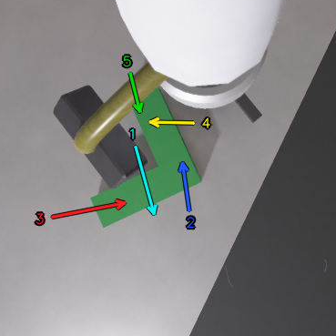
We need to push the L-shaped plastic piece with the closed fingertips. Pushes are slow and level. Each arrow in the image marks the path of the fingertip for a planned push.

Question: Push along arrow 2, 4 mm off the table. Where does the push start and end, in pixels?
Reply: From [189, 210] to [182, 163]

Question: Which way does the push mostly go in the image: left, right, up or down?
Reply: up

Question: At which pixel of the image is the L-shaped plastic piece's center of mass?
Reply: [152, 163]

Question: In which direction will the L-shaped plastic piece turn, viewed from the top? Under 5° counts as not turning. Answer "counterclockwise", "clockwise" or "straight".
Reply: counterclockwise
